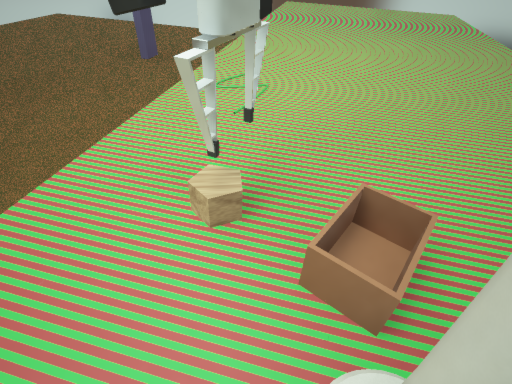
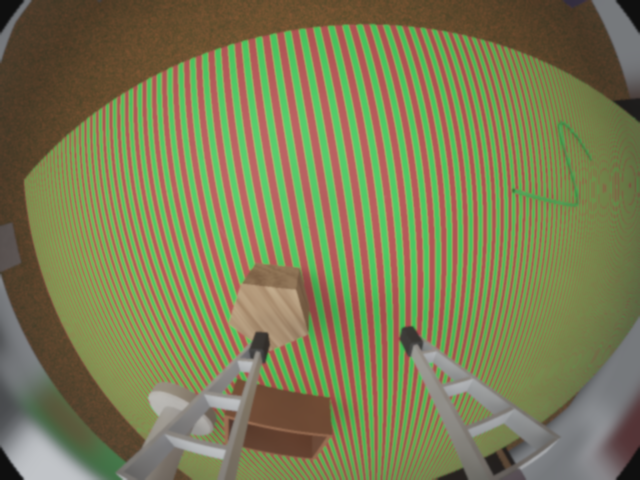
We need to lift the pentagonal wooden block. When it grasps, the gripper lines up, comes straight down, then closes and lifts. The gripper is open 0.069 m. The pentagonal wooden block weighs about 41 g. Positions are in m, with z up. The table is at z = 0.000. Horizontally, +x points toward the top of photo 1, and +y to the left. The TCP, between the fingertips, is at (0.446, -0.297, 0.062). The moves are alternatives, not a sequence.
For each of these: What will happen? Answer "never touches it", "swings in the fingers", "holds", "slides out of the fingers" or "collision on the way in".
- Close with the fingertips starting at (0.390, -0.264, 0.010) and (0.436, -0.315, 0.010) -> holds
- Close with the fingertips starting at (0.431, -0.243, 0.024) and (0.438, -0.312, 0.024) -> slides out of the fingers
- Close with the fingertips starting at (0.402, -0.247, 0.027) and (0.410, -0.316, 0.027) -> holds
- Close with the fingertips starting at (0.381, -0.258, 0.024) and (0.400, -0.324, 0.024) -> holds
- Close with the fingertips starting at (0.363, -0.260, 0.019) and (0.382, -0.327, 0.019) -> never touches it
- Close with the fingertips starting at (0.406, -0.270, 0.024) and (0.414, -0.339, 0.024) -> collision on the way in
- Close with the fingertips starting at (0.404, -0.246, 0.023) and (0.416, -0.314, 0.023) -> holds
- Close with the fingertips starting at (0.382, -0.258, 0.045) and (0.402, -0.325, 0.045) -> never touches it
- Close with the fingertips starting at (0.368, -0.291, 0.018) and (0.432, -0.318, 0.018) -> slides out of the fingers
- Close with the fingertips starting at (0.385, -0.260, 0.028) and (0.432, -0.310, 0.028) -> holds
